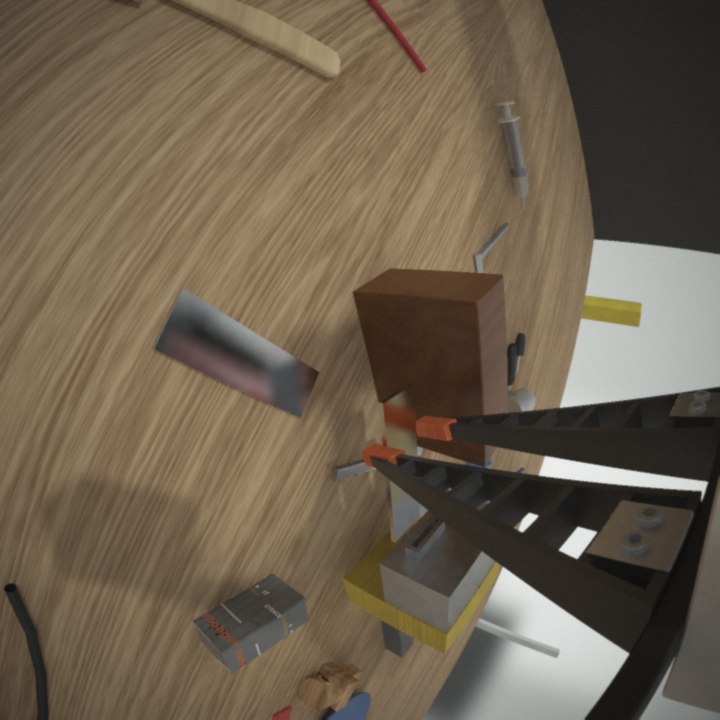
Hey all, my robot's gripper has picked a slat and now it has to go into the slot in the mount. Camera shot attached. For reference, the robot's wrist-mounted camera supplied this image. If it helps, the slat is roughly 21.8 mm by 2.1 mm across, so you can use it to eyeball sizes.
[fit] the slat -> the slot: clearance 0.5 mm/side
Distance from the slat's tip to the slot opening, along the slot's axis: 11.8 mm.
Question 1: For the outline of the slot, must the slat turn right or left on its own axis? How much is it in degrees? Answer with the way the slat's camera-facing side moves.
0°
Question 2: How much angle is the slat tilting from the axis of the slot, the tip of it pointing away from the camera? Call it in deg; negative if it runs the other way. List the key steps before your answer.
If it were straight, the slat would be seen about 42° from end-on
It's seen about 46° from end-on
Its tail end leans 46 - 42 = 4° away from the camera, so its tip points toward the camera
So: -4
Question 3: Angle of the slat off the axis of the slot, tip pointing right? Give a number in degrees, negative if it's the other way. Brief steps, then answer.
Tip at (406, 529)
50 mm back along its center line: (400, 444)
If it were straight, that would be at (400, 449)
The difference has a component of 0.7 px right
At about 2.35 px/mm, that's 0.7 / 2.35 = 0.3 mm
Its tail end leans asin(0.3 / 50) = 0° that way
So: 0
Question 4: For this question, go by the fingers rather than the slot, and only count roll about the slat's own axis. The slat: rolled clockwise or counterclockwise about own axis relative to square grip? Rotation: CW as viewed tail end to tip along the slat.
counterclockwise
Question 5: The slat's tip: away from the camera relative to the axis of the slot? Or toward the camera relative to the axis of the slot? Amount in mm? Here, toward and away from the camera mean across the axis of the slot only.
toward, 7.3 mm
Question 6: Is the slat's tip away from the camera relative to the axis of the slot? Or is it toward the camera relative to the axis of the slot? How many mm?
toward, 7.3 mm
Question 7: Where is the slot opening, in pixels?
(425, 532)
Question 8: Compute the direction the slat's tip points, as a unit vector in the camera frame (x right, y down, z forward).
[0.10, 0.94, 0.32]
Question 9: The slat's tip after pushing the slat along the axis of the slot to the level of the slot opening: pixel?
(407, 544)
